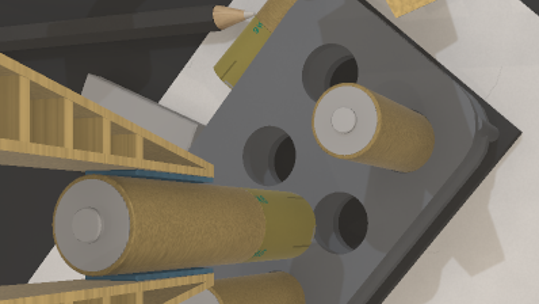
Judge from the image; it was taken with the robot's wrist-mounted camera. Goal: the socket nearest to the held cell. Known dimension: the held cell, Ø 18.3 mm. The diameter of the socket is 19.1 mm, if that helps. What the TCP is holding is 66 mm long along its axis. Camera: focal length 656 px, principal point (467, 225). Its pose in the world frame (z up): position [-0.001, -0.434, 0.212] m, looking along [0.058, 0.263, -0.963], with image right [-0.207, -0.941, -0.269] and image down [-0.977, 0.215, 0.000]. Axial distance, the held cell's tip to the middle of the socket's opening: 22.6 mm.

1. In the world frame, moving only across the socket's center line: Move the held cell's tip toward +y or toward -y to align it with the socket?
-y
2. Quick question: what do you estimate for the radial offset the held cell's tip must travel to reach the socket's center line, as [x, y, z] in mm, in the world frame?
[-0.4, -4.5, 0.0]
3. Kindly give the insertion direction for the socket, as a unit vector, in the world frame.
[0.00, 0.00, -1.00]
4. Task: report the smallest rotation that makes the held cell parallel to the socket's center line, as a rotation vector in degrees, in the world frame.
[0, 0, 0]
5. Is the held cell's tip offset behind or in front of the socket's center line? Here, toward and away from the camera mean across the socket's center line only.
behind
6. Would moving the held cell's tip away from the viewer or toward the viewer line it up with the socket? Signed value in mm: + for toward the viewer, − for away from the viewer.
+4.5
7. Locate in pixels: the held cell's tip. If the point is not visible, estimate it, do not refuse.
(286, 225)
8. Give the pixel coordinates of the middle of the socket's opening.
(339, 223)
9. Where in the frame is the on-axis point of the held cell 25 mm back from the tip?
(230, 225)
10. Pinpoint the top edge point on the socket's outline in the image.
(339, 191)
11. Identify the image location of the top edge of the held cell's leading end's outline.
(286, 191)
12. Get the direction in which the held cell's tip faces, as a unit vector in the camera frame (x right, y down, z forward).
[0.27, 0.00, 0.96]
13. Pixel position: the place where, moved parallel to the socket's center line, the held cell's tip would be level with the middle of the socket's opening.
(325, 225)
